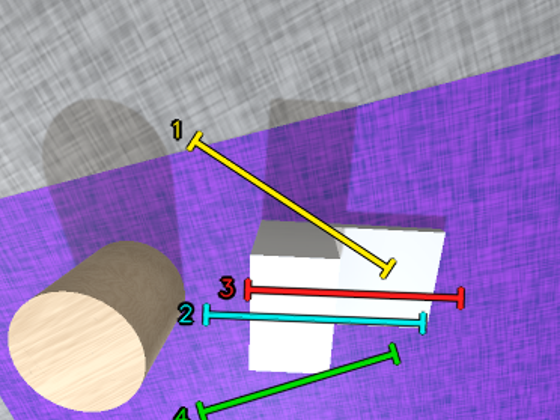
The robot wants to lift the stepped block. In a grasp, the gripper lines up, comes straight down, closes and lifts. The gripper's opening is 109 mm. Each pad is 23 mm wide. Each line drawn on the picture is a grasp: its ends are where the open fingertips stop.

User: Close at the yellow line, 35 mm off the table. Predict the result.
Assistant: A finger catches its edge, and pushes it aside.
